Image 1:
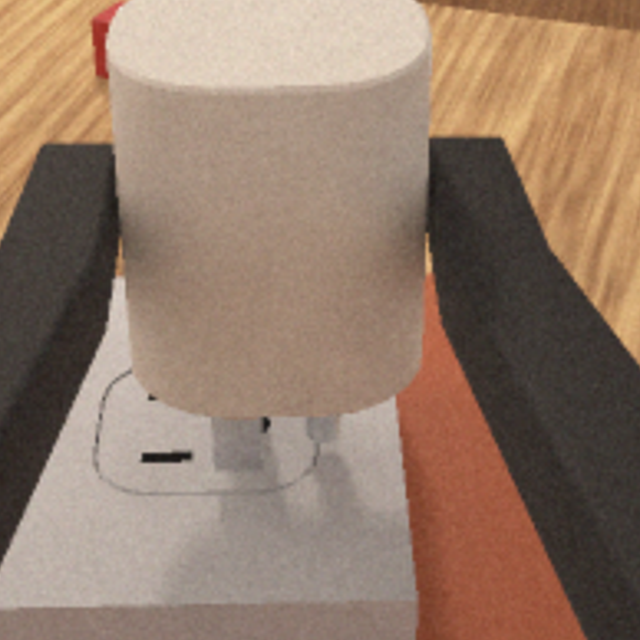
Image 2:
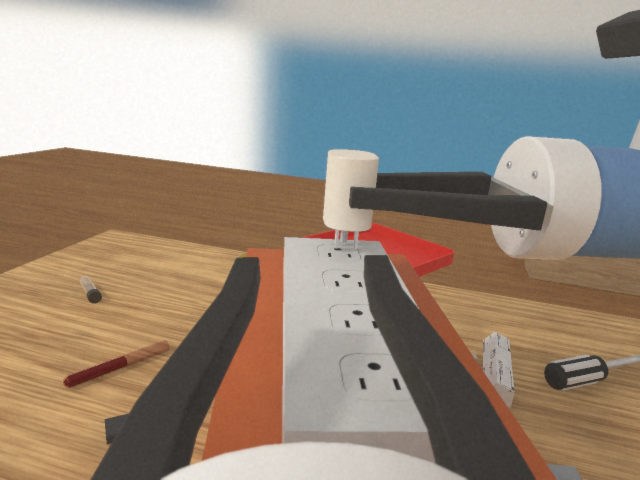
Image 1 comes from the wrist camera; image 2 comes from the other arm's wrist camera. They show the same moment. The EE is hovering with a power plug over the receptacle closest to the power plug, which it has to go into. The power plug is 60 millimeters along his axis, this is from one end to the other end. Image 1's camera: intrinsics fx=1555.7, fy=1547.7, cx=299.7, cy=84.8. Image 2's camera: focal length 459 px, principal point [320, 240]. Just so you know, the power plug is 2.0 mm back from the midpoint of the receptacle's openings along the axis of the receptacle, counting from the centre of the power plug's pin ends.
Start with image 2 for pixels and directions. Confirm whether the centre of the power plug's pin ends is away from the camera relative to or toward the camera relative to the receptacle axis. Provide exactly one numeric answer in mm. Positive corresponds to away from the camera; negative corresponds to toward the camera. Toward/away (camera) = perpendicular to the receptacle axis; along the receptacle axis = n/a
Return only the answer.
+10

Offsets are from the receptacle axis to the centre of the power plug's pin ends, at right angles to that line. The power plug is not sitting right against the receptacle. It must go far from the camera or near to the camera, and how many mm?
Near to the camera, by 10 mm.

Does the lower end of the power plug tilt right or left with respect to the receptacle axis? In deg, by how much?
0 deg

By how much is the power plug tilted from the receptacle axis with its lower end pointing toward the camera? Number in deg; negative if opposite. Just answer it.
0

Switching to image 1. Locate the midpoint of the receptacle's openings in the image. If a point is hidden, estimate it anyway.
[207, 424]

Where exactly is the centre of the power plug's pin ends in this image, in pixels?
[278, 435]

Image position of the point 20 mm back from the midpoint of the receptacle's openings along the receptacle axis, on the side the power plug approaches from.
[201, 304]

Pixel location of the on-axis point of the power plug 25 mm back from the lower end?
[275, 279]

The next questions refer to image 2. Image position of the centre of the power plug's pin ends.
[344, 244]

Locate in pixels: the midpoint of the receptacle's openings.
[338, 252]

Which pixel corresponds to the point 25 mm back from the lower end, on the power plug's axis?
[347, 208]

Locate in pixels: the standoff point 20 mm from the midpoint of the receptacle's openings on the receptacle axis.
[341, 222]

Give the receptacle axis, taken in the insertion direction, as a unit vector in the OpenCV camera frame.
[-0.07, 0.94, 0.33]

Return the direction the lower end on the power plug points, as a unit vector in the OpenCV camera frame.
[-0.07, 0.94, 0.33]

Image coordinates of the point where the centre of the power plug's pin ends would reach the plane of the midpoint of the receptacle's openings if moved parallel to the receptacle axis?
[344, 247]

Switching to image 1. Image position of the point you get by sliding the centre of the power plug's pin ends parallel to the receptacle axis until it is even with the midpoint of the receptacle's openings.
[279, 446]
